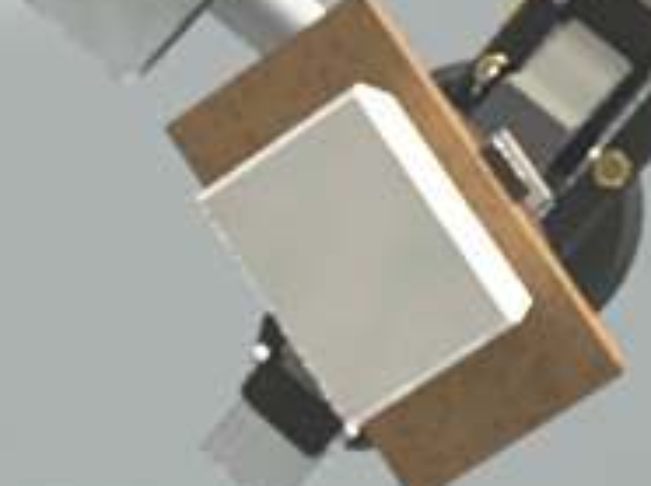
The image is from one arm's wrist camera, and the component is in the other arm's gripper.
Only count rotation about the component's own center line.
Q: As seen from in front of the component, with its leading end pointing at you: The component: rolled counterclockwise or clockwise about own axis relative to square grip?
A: clockwise
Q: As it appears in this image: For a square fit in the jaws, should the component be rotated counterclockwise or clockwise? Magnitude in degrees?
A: 15.8° counterclockwise
